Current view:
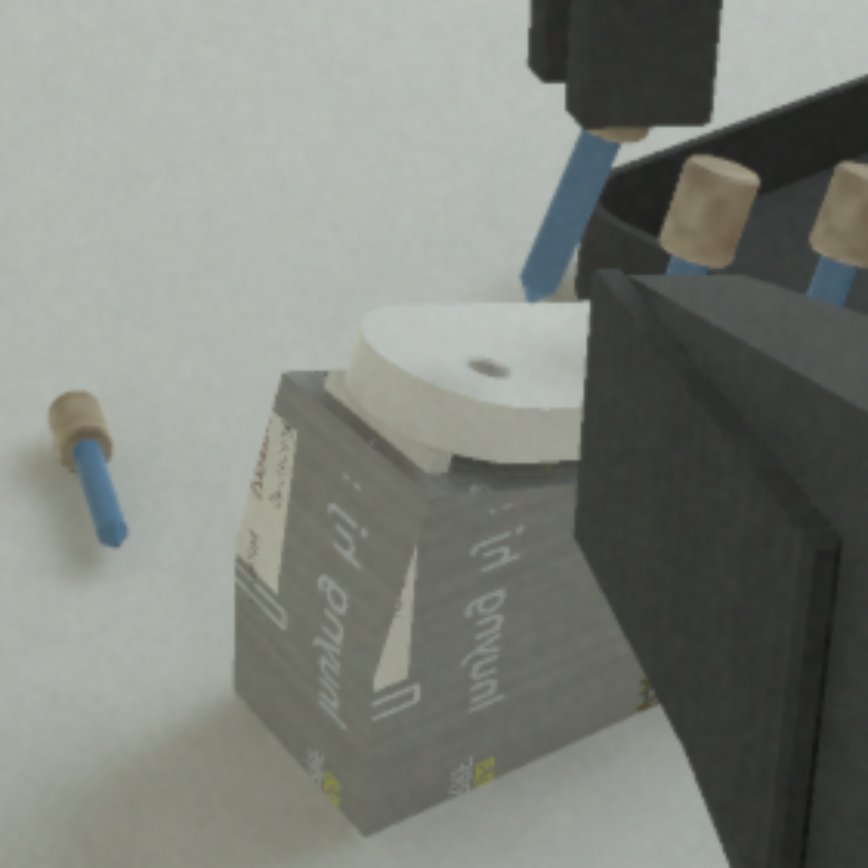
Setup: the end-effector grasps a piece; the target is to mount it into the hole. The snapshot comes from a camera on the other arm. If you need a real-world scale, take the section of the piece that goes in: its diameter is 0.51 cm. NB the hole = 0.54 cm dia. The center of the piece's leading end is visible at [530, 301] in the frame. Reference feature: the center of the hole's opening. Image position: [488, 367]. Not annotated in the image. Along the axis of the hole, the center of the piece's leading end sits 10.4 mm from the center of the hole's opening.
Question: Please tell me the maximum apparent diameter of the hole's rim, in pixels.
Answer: 43 px
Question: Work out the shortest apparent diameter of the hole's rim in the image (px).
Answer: 15 px
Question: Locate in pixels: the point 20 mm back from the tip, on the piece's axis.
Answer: [587, 169]
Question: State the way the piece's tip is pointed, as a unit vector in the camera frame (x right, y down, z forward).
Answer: [-0.23, 0.82, 0.52]
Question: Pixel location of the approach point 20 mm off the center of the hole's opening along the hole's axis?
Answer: [533, 224]
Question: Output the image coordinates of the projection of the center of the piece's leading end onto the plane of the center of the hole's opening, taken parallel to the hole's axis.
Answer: [506, 375]
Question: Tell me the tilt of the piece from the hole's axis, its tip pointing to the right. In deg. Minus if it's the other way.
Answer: -4.5
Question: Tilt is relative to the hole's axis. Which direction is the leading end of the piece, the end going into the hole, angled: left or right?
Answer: left
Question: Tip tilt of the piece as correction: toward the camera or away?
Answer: As correction, the tip should be tilted 11.9° toward the camera.
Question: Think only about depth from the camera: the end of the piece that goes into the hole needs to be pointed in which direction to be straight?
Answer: Toward the camera
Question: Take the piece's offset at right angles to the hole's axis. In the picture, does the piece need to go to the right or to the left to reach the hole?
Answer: It needs to go to the left.
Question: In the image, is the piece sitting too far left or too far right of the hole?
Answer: Right
